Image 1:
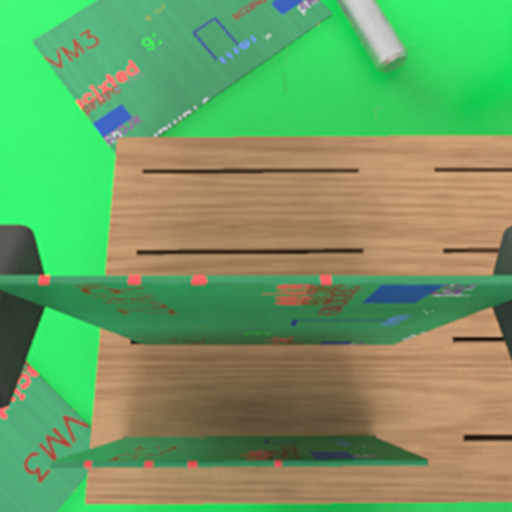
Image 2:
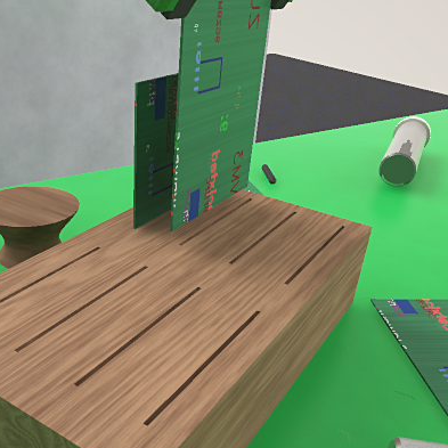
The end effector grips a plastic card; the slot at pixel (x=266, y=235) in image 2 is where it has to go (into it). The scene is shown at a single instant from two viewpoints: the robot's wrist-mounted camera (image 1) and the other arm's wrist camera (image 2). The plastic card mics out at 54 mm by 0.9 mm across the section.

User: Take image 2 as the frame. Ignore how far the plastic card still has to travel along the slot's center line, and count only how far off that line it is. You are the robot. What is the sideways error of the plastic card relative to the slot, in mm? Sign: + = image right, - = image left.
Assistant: -21.0 mm

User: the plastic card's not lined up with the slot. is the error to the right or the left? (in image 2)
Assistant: to the left

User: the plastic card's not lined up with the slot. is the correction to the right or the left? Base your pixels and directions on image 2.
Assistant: to the right

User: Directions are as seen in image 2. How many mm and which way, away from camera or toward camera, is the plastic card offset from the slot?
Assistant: 5.3 mm away from the camera.

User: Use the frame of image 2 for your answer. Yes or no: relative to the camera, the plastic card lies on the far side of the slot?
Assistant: Yes

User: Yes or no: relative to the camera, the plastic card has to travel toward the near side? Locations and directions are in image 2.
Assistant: Yes
